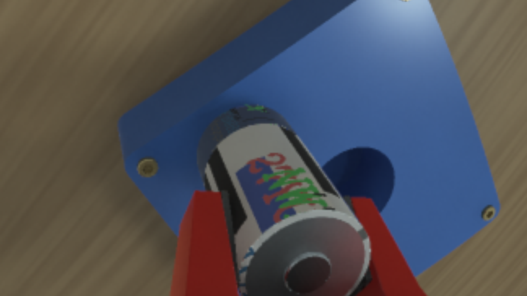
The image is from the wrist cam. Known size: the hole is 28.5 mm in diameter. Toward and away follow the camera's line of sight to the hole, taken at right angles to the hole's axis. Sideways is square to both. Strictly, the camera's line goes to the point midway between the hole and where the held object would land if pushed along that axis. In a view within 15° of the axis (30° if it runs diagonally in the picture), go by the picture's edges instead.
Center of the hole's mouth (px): [352, 191]
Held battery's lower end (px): [246, 151]
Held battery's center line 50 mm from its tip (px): [306, 271]
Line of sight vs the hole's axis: 41°
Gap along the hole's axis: 3.3 mm
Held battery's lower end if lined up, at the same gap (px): [356, 197]
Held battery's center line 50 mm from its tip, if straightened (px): [315, 271]
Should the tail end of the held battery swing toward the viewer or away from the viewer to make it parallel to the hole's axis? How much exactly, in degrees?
Away, 2°
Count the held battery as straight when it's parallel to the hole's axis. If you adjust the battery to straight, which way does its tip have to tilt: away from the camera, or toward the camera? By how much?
Toward the camera, 2 degrees
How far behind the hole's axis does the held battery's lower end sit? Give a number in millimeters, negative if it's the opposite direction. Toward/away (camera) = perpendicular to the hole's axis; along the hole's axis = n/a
-34.8
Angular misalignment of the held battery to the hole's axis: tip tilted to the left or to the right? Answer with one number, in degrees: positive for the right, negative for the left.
1
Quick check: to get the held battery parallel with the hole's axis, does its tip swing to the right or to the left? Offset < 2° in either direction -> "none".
none
